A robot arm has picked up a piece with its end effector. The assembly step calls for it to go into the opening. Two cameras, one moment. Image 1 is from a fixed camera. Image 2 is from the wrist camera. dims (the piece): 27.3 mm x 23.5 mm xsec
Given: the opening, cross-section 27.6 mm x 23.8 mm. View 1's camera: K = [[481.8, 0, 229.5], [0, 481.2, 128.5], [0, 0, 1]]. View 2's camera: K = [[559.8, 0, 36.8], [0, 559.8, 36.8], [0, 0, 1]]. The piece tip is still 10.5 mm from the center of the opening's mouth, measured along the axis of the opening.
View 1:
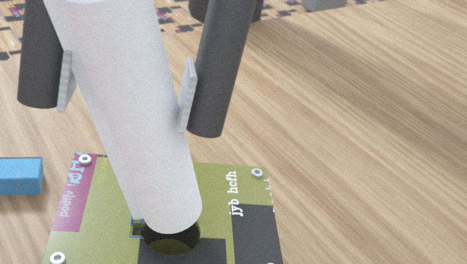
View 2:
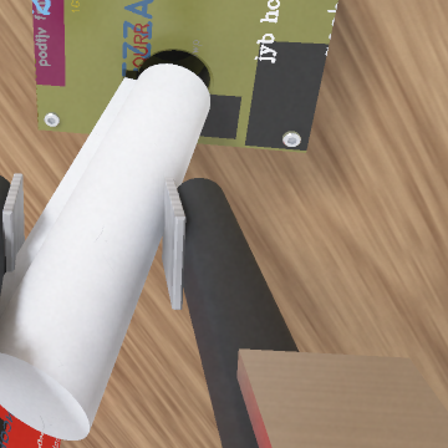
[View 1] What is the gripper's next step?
Tilt the piece's back end 15 degrees right and 7 degrees farther from the camera, pivoting on its tip. Shift the piece 0.7 mm right and 1.6 mm closer to the camera. Then guide it straight in.
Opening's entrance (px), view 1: (171, 229)
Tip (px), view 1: (172, 208)
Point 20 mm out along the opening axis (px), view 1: (176, 194)
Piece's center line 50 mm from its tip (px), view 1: (143, 115)
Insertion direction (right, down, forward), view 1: [-0.15, 0.79, 0.59]
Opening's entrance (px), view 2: (173, 83)
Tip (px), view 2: (172, 95)
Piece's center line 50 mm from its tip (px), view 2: (117, 210)
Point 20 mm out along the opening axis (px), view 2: (174, 117)
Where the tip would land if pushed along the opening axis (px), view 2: (171, 79)
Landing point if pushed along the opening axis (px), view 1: (170, 226)
